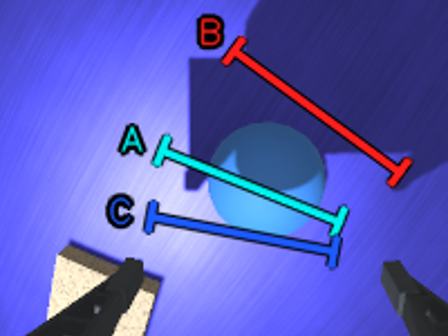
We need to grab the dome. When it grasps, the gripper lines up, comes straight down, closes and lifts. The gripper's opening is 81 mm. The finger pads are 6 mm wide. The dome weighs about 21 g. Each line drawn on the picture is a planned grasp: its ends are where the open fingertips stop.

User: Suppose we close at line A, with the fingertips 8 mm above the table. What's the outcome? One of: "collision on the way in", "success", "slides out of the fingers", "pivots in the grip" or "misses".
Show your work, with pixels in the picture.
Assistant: Open fingertips: (162, 150) and (339, 222)
Way in: clear.
The fingers overlap it by 18 mm from their tips.
Width at the pads: 47 mm
Once gripped, the pads press on it about 25° from head-on.
Weight: about 21 g
Center of mass: (266, 186), 4 mm horizontally from the middle of where it's gripped
The pads can hold that.
Answer: success
